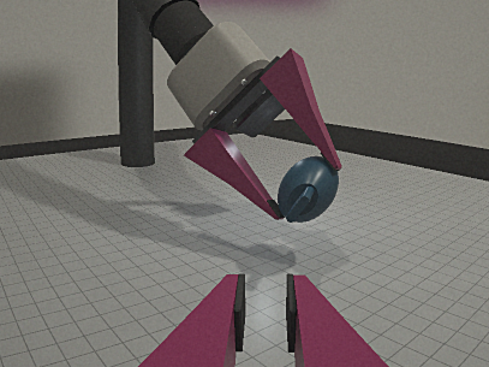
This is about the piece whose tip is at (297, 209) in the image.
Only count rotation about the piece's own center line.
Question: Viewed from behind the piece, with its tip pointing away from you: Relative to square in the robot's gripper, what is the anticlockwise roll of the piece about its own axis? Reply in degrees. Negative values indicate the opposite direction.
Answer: -11
